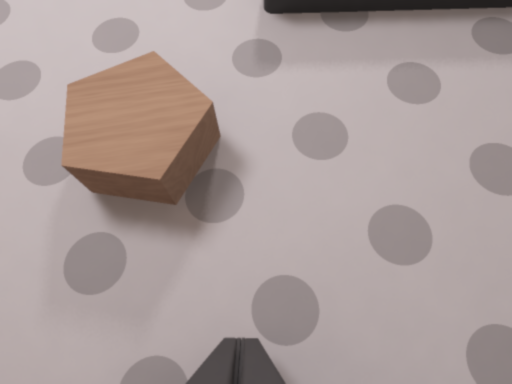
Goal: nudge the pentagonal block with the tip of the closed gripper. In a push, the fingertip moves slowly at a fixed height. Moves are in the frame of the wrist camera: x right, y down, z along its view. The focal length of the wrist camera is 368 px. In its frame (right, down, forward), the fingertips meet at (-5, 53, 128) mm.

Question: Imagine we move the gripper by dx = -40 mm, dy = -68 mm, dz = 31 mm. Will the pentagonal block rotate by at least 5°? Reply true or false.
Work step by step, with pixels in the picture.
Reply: The push goes from (241, 343) to (152, 157).
In the picture, it goes mostly up.
The center of mass is at (141, 131). Projected to the push's height, it's at (144, 136).
The push's line passes through the center of mass.
Pushing up, through the center of mass, slides it with almost no turn.
Answer: false
